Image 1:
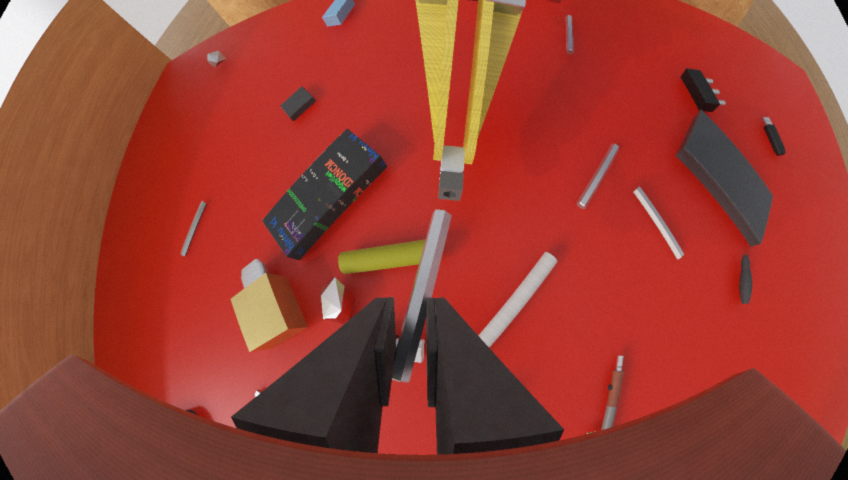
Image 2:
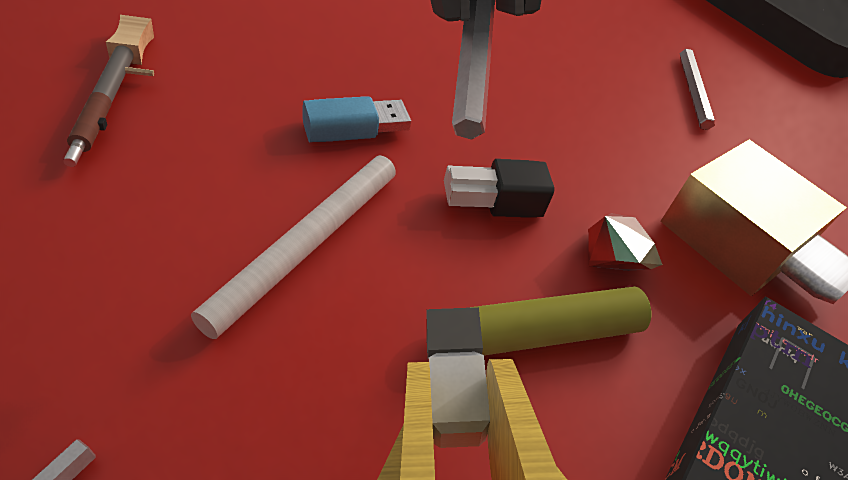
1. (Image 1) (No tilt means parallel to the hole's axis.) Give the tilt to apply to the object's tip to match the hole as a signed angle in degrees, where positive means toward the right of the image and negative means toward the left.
-9°
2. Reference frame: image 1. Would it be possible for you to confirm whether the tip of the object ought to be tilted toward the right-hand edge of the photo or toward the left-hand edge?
It ought to be tilted toward the left-hand edge.
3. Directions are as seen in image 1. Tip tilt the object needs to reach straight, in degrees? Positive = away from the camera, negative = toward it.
-2°
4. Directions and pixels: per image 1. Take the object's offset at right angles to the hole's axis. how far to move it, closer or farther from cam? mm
farther, 31 mm
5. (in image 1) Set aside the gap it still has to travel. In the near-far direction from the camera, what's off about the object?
It's too near the camera.
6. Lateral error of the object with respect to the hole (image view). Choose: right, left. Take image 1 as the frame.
Left
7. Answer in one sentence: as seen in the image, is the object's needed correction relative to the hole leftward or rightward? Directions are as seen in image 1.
Its needed correction is rightward.
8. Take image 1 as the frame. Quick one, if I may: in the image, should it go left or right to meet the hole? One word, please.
right
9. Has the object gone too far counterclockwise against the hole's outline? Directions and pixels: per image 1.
No
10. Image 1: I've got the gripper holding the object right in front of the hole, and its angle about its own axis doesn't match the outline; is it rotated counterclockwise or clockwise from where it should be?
It's rotated 14° clockwise from where it should be.
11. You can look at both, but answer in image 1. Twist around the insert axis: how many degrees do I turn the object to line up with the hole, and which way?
14°, counterclockwise
